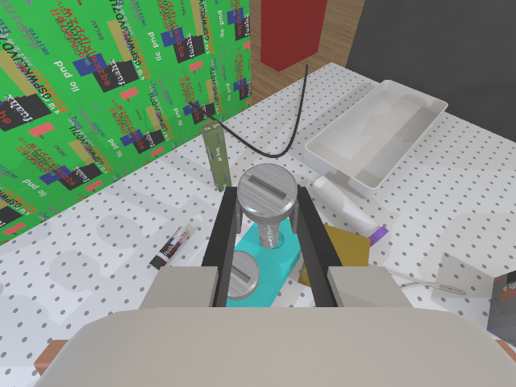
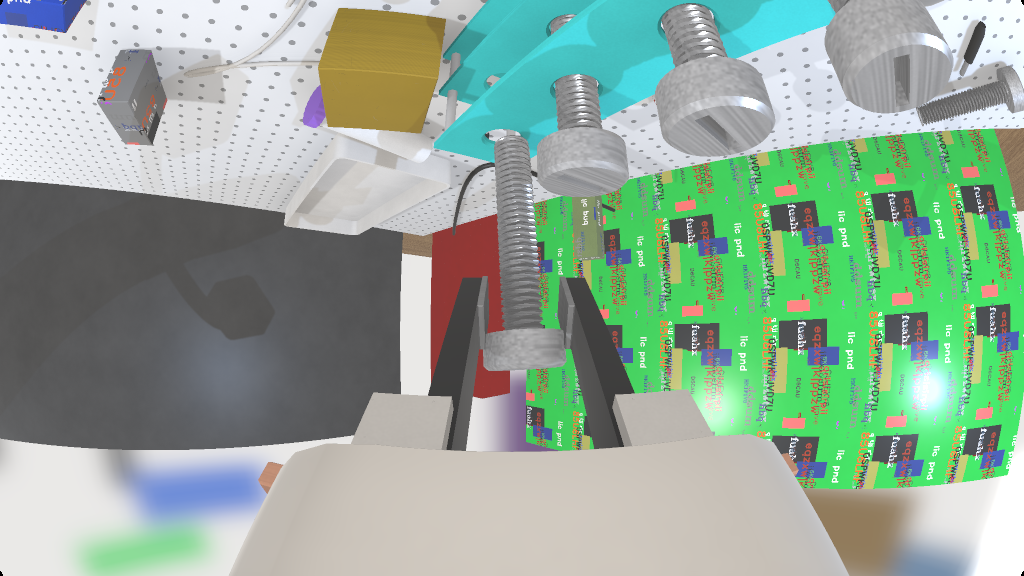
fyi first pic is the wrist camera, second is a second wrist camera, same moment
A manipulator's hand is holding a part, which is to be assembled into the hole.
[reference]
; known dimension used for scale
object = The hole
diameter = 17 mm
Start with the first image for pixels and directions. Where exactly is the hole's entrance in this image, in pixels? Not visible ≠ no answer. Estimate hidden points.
(273, 238)

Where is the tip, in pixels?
(269, 239)

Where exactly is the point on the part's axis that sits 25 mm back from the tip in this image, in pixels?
(268, 231)

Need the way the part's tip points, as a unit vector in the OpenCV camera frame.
[0.05, 0.44, 0.89]

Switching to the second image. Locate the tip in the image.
(511, 144)

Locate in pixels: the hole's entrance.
(502, 139)

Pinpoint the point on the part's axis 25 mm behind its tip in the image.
(514, 192)

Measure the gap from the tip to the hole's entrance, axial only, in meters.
0.005

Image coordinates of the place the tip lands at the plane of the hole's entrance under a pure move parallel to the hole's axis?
(511, 136)

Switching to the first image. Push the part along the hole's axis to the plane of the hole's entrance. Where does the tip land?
(268, 241)

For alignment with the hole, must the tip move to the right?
Yes

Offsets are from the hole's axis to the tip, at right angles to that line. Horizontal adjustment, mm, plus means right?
4 mm

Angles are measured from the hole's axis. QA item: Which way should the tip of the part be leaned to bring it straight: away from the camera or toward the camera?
The tip should be leaned 9° toward the camera.

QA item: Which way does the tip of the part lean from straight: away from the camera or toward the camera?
The tip leans 9° away from the camera.

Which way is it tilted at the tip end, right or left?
right

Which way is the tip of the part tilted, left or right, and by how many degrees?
Right, 2 degrees

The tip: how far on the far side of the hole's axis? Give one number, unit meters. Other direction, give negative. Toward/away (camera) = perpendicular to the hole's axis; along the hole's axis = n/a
-0.004

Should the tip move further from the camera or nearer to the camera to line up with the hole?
Further
